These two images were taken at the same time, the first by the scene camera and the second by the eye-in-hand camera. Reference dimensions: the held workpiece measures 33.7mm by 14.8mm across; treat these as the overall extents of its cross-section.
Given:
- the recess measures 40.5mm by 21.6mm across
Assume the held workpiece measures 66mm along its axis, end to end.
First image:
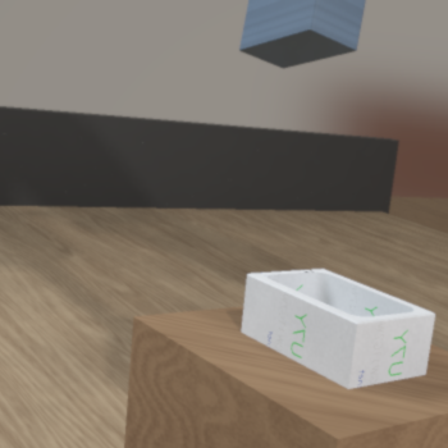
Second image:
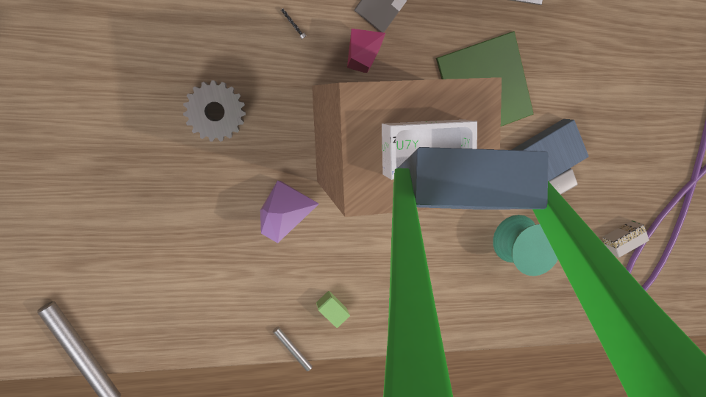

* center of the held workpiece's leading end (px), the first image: (295, 50)
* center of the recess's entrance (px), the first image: (338, 292)
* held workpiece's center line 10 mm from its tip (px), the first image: (302, 13)
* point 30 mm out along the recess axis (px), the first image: (353, 179)
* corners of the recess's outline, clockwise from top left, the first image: (260, 275), (322, 271), (421, 311), (358, 318)
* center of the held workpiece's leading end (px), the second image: (439, 188)
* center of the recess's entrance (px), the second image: (434, 150)
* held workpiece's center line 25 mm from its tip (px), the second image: (451, 185)
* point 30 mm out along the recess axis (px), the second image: (458, 157)
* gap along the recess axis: 59.7 mm
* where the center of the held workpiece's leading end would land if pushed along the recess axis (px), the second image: (395, 167)
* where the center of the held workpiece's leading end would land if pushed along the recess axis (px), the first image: (270, 274)

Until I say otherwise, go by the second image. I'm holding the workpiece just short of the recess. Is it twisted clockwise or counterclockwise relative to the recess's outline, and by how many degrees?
Clockwise, 5 degrees.

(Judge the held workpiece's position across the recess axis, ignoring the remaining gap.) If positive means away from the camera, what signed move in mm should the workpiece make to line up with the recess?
+15.8 mm

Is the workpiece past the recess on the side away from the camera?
No

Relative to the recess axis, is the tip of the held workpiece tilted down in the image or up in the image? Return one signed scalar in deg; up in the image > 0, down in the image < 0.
-8

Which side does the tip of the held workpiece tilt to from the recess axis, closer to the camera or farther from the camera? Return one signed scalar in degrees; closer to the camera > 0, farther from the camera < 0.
-16

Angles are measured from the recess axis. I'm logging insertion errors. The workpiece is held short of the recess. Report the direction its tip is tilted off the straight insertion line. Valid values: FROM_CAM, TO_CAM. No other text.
FROM_CAM

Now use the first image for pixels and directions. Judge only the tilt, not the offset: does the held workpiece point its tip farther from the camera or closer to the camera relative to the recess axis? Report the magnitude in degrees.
17° closer

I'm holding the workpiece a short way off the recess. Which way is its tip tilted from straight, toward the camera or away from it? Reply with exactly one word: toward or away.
toward

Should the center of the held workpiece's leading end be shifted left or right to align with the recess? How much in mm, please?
18.6 mm right

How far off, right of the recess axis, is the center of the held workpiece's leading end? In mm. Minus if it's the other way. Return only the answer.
-18.6
